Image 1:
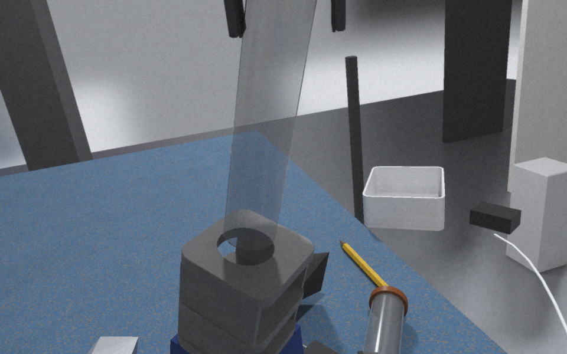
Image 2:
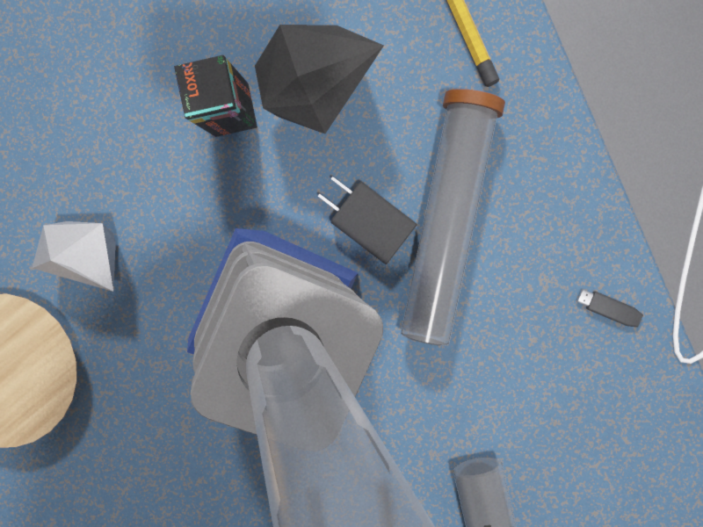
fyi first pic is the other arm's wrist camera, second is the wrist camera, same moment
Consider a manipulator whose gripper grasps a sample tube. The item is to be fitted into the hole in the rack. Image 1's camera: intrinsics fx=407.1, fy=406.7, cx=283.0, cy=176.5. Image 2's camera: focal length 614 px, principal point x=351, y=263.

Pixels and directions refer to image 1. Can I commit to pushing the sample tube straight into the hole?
Yes. It's lined up and straight, so slide it straight in.
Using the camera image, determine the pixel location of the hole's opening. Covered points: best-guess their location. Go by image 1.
x=246, y=245
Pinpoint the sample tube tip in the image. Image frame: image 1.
x=249, y=234
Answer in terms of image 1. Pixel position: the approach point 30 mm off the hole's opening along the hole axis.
x=252, y=200
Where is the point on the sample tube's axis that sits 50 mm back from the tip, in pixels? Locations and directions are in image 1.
x=260, y=154
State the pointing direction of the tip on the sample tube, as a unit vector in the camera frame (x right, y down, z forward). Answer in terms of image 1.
[-0.15, 0.86, 0.49]
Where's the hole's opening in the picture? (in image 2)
x=281, y=360
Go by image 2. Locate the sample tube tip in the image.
x=286, y=364
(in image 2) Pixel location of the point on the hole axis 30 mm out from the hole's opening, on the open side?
x=293, y=389
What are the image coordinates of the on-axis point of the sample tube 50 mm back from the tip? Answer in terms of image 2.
x=308, y=422
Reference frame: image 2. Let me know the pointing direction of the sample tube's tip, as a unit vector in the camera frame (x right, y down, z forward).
[-0.22, -0.16, 0.96]
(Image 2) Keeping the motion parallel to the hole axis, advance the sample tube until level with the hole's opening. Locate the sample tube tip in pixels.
x=284, y=358
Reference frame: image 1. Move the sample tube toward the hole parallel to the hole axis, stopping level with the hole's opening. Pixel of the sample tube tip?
x=247, y=245
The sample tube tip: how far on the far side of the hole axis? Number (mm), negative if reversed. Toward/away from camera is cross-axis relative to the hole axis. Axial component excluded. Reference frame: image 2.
-0.4
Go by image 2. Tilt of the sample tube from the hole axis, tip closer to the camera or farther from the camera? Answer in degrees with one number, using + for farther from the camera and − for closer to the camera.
0
